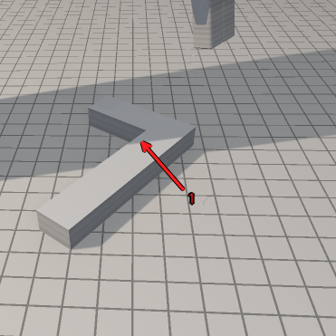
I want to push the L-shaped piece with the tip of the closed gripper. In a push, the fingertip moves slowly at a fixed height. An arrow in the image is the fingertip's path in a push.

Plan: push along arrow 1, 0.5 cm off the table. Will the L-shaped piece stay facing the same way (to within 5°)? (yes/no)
no
